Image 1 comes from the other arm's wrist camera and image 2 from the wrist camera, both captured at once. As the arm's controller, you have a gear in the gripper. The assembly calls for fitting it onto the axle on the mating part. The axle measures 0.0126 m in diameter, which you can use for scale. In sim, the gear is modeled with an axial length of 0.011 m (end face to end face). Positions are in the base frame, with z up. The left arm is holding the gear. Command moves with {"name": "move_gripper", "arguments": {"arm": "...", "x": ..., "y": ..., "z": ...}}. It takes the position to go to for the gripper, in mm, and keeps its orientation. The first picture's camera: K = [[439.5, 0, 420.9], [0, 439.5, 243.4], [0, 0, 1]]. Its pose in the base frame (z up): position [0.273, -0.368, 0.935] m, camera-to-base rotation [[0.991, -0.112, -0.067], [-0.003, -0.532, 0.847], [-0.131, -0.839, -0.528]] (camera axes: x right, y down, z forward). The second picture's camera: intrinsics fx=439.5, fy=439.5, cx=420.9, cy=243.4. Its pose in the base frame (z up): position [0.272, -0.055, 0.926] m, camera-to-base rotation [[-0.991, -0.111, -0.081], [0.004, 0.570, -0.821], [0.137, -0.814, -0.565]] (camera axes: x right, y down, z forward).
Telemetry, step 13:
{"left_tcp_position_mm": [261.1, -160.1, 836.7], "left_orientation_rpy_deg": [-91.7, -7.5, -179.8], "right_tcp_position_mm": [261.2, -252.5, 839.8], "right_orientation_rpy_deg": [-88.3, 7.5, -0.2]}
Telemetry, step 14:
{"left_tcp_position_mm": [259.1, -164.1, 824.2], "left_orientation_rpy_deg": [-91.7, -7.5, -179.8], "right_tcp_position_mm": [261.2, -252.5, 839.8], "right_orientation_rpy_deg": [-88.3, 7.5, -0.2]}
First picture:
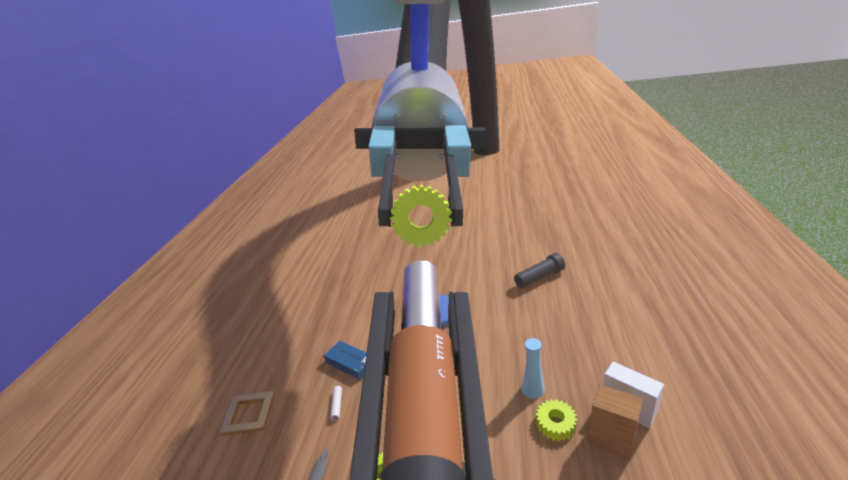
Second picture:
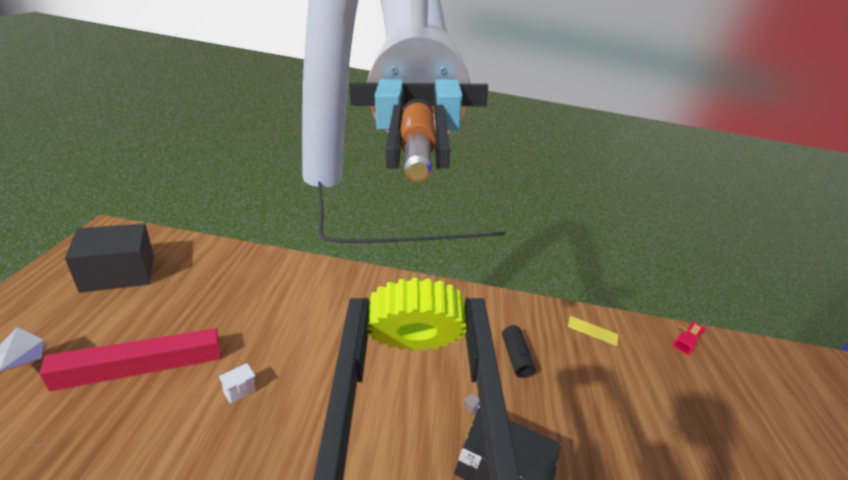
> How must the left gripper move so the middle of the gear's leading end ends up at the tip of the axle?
{"name": "move_gripper", "arguments": {"arm": "left", "x": 260.8, "y": -234.1, "z": 839.9}}
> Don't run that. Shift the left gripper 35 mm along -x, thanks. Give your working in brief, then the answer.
Now at [259.1, -164.1, 824.2]
Move by [-35.0, 0.0, 0.0]
x: 259.1 - 35.0 = 224.1
y: -164.1 + 0.0 = -164.1
z: 824.2 + 0.0 = 824.2
Final answer: {"name": "move_gripper", "arguments": {"arm": "left", "x": 224.1, "y": -164.1, "z": 824.2}}
